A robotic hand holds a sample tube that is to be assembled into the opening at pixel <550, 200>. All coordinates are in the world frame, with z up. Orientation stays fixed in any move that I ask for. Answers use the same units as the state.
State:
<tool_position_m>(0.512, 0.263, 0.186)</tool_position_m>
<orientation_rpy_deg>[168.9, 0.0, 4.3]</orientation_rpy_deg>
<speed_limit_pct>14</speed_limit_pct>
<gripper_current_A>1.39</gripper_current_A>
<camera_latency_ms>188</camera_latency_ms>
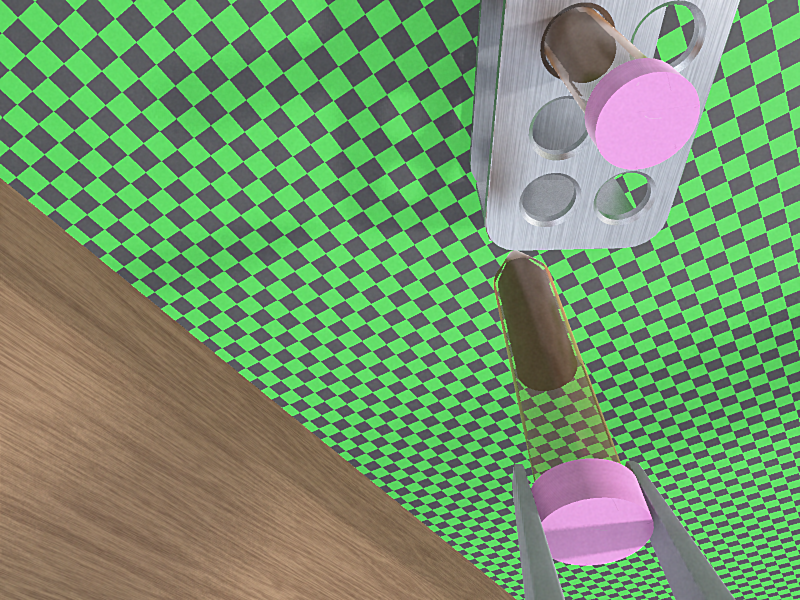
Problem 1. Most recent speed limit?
14%

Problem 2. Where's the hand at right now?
(0.512, 0.263, 0.186)

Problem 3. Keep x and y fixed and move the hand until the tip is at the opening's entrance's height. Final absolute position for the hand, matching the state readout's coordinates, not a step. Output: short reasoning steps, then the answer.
Now at (0.512, 0.263, 0.186)
Move by (0.000, 0.000, -0.021)
x: 0.512 + 0.000 = 0.512
y: 0.263 + 0.000 = 0.263
z: 0.186 - 0.021 = 0.165
So: (0.512, 0.263, 0.165)

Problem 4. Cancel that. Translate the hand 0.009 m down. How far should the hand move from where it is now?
(0.000, 0.000, -0.009)
